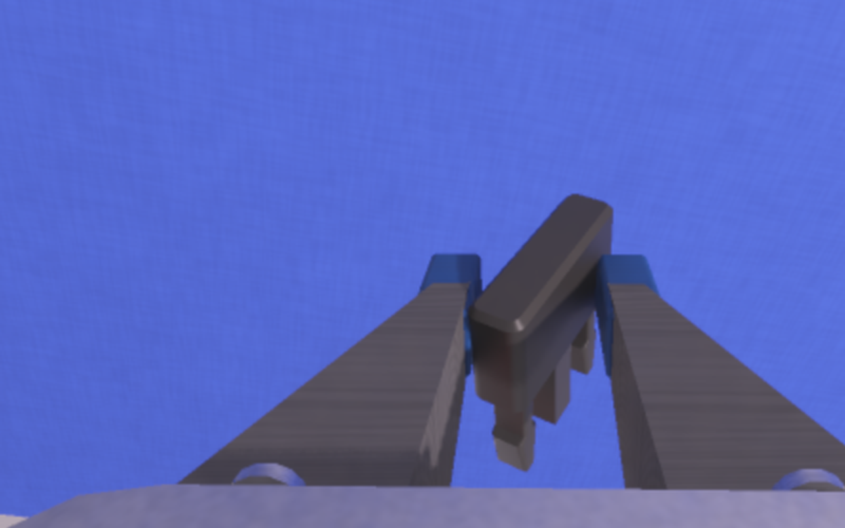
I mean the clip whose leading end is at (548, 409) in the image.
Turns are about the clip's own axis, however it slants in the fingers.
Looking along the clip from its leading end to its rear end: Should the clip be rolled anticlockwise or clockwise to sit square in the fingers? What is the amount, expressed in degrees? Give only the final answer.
28° clockwise

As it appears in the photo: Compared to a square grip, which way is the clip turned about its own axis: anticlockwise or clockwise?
clockwise

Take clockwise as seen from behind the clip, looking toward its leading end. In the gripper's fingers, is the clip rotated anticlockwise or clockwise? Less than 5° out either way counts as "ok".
clockwise
